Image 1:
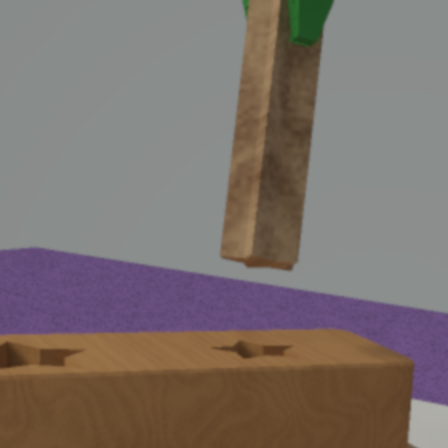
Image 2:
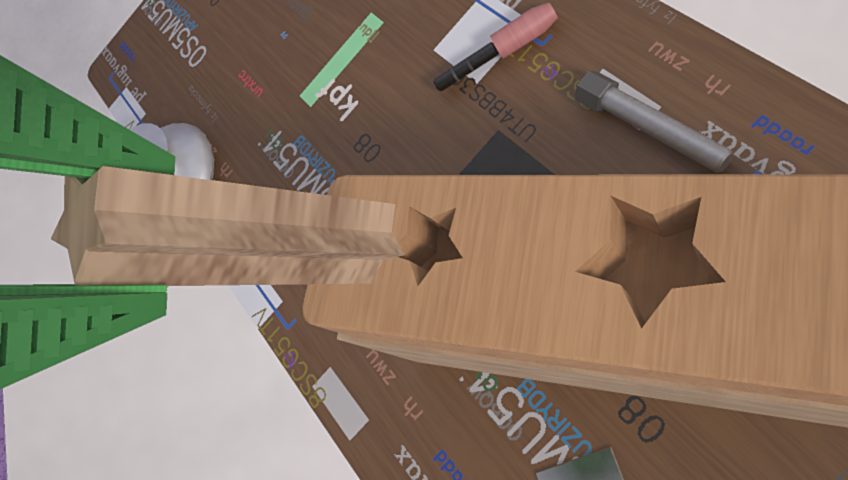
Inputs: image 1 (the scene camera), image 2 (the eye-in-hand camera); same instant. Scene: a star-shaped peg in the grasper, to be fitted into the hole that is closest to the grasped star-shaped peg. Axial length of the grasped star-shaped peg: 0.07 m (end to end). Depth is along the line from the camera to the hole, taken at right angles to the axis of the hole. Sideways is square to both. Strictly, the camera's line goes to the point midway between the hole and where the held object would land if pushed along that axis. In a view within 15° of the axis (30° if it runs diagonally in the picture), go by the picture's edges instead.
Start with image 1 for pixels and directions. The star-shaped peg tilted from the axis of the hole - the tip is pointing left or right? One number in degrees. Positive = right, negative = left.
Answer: -3
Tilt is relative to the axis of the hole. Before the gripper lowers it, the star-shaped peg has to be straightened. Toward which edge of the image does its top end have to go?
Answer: Left
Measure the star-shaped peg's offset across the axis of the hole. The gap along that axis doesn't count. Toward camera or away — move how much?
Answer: 6 mm toward the camera.
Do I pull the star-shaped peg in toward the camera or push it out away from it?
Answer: Pull it in toward the camera, 6 mm.
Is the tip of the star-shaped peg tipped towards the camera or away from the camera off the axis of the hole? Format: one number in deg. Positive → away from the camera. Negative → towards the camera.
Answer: -17
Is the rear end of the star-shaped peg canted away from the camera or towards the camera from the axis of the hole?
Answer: away
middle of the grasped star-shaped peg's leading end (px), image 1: (261, 263)
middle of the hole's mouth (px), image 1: (256, 349)
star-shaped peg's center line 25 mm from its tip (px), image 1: (272, 166)
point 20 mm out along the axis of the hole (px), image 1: (261, 270)
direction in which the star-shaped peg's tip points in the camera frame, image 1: [-0.10, 0.99, -0.09]
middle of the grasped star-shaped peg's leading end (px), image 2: (374, 239)
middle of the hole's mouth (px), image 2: (425, 242)
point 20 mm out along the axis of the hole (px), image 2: (389, 218)
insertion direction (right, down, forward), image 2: [0.45, 0.29, 0.85]
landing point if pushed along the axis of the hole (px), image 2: (414, 261)
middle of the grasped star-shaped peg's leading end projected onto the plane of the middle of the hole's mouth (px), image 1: (257, 345)
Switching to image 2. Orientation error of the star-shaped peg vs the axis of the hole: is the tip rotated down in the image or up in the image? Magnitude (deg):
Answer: 17° up
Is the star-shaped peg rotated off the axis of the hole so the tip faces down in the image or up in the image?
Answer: up
